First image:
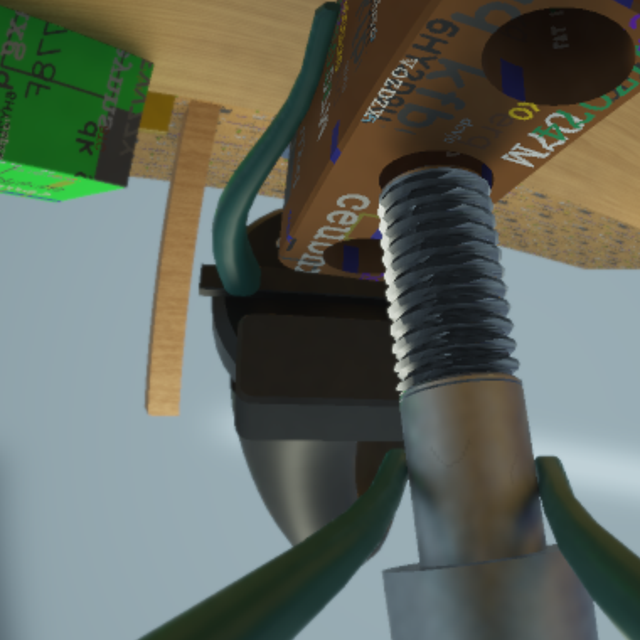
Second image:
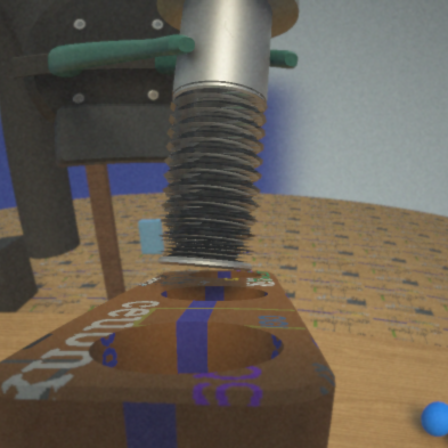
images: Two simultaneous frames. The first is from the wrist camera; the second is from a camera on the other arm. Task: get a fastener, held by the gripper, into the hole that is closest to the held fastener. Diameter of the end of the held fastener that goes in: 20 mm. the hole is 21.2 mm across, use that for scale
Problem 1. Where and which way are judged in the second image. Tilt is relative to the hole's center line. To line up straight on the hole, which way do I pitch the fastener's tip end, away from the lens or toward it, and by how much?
Away from the lens, 4°

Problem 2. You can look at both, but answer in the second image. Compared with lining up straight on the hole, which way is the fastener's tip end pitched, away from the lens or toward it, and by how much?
Toward the lens, 4°

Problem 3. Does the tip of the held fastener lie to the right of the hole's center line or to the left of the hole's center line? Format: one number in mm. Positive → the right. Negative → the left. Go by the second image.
-1.8

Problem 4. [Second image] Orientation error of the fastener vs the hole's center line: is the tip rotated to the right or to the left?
Left

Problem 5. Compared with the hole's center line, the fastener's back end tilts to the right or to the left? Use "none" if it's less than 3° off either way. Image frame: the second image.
Right

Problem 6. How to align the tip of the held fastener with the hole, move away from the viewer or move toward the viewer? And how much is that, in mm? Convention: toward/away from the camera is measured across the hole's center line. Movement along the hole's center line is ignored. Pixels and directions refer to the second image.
3.4 mm toward

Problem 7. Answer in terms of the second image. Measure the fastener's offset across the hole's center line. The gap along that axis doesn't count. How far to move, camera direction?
3.4 mm toward the camera.
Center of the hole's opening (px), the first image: [436, 181]
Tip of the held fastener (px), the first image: [433, 193]
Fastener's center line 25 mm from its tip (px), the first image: [451, 325]
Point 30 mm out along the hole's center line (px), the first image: [437, 336]
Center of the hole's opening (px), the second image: [214, 292]
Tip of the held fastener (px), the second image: [204, 267]
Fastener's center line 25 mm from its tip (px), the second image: [215, 150]
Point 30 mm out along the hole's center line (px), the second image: [212, 143]
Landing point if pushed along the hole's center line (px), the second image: [205, 290]
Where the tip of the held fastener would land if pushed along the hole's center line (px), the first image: [433, 170]
